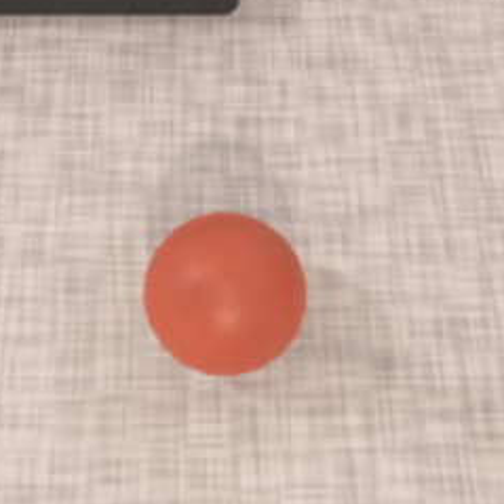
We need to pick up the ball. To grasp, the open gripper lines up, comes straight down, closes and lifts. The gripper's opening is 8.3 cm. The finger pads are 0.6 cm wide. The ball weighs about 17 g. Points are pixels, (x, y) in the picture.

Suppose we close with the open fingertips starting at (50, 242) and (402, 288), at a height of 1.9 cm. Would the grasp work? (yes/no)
yes
